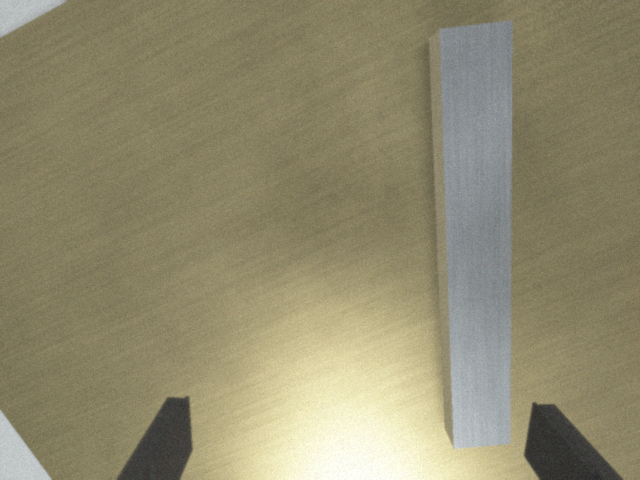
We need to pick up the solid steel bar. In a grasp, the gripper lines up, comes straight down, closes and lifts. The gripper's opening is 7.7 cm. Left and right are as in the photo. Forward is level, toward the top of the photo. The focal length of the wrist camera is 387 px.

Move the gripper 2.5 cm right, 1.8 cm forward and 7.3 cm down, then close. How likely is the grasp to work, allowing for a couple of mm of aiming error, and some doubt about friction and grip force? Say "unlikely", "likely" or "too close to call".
too close to call
